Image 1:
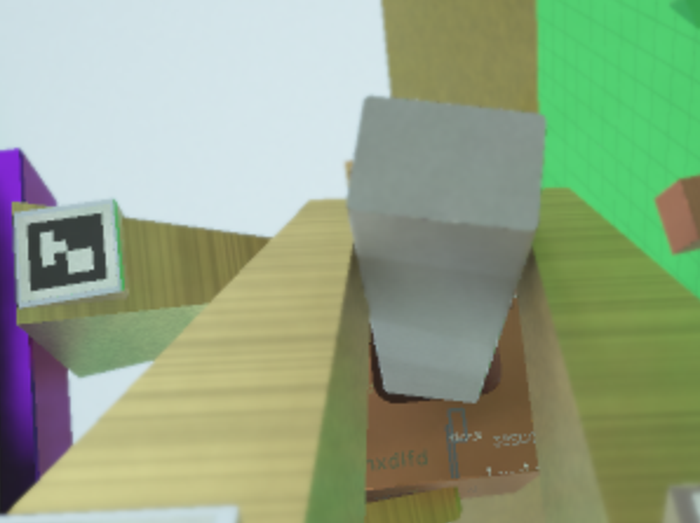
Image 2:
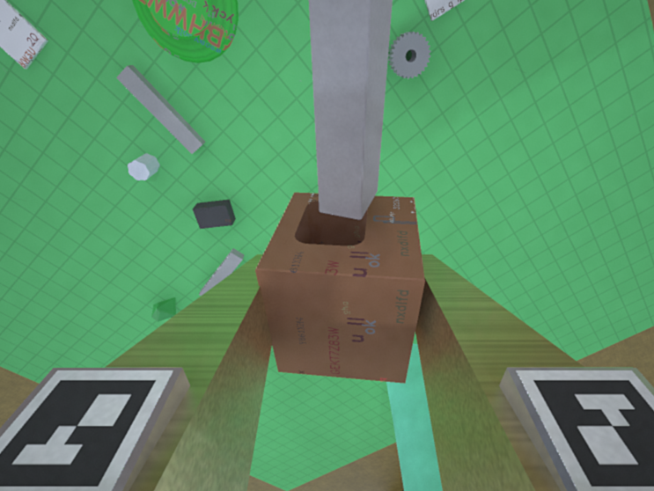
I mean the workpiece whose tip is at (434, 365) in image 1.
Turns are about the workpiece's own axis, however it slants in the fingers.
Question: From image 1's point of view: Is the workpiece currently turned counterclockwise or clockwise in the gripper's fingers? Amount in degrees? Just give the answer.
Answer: 9° clockwise
